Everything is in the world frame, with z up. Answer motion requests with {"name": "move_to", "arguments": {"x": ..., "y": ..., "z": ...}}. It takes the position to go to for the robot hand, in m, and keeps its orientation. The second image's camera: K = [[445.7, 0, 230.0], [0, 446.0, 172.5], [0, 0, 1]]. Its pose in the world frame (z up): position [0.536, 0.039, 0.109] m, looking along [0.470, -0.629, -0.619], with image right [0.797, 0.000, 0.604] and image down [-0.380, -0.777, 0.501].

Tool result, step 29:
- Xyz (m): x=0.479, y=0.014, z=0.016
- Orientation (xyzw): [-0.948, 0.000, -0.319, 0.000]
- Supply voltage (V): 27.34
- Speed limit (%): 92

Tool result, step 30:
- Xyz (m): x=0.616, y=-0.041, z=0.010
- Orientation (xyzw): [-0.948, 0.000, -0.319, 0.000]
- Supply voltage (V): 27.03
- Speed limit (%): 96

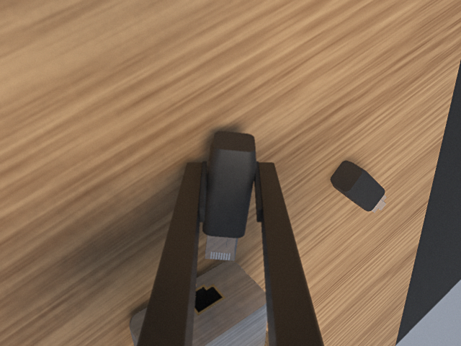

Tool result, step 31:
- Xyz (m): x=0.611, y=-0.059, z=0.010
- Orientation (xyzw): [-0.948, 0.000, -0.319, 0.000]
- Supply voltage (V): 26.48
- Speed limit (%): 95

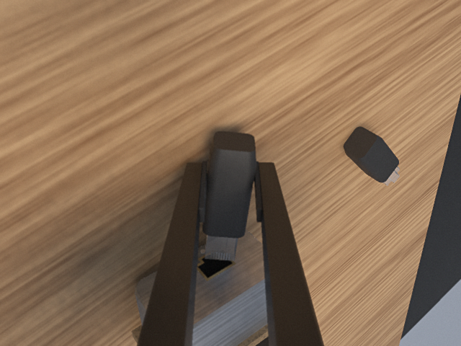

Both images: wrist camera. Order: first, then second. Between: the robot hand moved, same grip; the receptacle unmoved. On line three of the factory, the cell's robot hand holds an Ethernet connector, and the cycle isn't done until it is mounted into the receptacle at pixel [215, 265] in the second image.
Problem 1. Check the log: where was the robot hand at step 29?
x=0.479, y=0.014, z=0.016

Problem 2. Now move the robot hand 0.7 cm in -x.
{"name": "move_to", "arguments": {"x": 0.604, "y": -0.059, "z": 0.010}}

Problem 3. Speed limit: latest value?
95%

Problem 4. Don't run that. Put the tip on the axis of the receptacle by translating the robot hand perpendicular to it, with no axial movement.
{"name": "move_to", "arguments": {"x": 0.607, "y": -0.059, "z": 0.012}}
